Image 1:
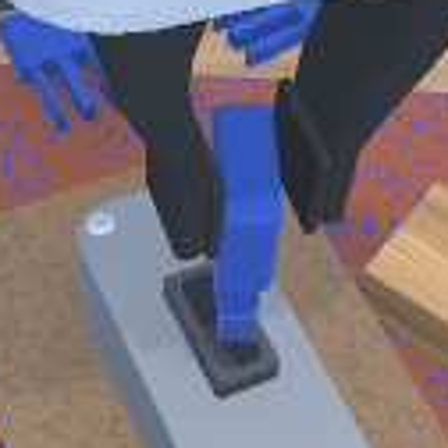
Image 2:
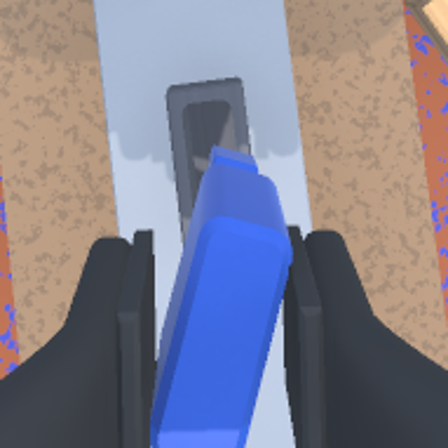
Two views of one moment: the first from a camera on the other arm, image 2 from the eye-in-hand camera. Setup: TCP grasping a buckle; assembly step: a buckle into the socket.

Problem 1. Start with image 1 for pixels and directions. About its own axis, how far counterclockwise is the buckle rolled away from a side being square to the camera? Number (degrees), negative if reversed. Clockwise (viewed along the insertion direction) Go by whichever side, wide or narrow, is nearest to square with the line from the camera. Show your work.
Across its leading end, its midline runs from (214,298) to (251,298)
Square to the camera, that would run from (214,296) to (250,300)
So it's rolled about 8° counterclockwise
Answer: 8

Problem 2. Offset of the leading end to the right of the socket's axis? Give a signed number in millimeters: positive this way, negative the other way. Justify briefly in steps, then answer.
Leading end at (232,298), socket at (220,319)
Gap along the axis ≈ 10.8 mm
Pushed straight in, it lands at (229,331)
Its miss has a component of 9.6 px right
Scale that way ≈ 5.63 px/mm
Offset = 9.6 / 5.63 = 1.7 mm
Answer: 1.7

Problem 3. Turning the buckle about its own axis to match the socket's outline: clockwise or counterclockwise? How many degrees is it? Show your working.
Across its leading end, its midline runs from (214,298) to (251,298)
Matched to the socket, that would run from (216,304) to (249,292)
So it's rolled about 22° clockwise
Answer: Counterclockwise, 22°

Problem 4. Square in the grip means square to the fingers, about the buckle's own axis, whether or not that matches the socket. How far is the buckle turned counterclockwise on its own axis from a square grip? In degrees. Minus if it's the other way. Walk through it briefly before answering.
Across its leading end, its midline runs from (214,298) to (251,298)
Square in the fingers, that would run from (215,303) to (249,293)
So it's rolled about 17° clockwise
Answer: -17

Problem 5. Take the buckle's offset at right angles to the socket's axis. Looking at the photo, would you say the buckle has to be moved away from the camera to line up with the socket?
Yes

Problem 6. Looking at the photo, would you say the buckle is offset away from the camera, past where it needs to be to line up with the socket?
No

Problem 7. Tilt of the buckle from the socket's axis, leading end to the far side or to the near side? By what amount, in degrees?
0°
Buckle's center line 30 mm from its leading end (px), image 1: (243,191)
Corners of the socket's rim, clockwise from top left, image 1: (177,282), (216,268), (265,357), (225,372)
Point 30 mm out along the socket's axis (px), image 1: (229,220)
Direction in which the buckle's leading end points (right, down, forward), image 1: [0.01, 0.54, 0.84]
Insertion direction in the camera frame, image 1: [0.01, 0.54, 0.84]
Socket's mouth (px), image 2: (213,168)
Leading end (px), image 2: (218,209)
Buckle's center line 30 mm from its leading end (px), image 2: (220,307)
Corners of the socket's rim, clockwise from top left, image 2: (180,104), (230,98), (246,232), (196,238)
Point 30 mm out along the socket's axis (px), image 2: (213,241)
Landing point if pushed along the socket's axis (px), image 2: (217,186)
